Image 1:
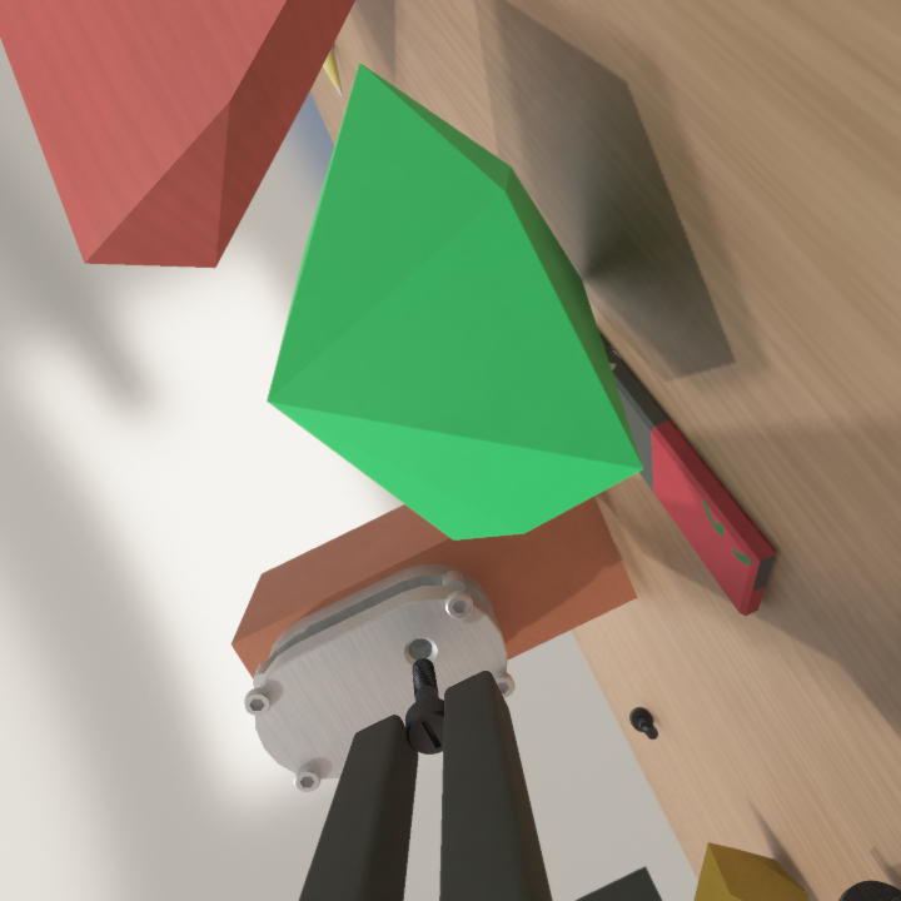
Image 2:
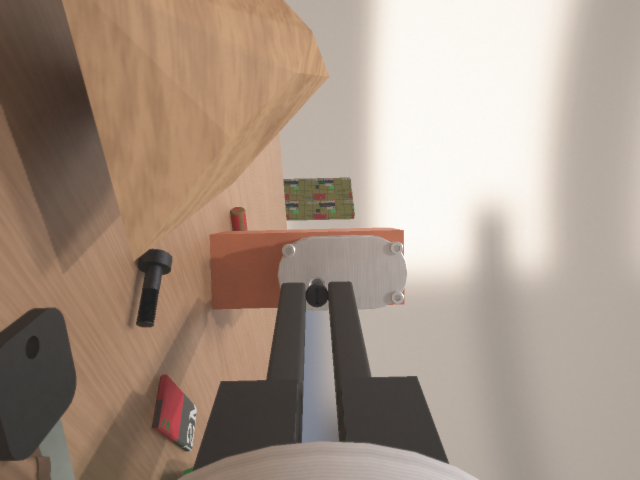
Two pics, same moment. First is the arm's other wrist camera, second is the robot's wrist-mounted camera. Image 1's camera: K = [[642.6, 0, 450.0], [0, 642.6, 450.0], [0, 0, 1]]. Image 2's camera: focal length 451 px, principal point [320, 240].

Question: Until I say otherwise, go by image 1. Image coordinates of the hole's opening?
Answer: [420, 651]
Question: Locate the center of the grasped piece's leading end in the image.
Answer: [423, 667]
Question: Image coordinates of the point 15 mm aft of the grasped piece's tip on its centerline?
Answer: [428, 710]
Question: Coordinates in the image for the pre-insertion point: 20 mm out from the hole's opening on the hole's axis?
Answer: [426, 705]
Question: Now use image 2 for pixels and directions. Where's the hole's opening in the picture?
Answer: [317, 284]
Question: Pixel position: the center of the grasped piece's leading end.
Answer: [316, 287]
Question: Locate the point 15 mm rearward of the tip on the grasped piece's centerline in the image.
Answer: [316, 293]
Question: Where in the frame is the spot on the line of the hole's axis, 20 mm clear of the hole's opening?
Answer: [317, 292]
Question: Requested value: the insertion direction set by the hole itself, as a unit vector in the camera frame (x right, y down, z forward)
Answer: [-0.02, -0.06, 1.00]
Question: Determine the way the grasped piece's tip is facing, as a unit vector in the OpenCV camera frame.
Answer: [-0.01, -0.05, 1.00]
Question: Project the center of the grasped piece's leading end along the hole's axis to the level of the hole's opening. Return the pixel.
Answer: [316, 285]
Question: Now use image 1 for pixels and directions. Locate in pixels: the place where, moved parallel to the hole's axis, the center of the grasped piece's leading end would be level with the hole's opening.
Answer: [421, 650]
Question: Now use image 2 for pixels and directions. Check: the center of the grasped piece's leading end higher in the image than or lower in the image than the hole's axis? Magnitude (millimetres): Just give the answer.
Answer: Lower, 0.2 mm
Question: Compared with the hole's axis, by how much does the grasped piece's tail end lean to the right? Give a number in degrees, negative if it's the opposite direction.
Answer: 0
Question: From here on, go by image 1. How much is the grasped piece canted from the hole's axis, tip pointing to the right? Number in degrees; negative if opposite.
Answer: 0
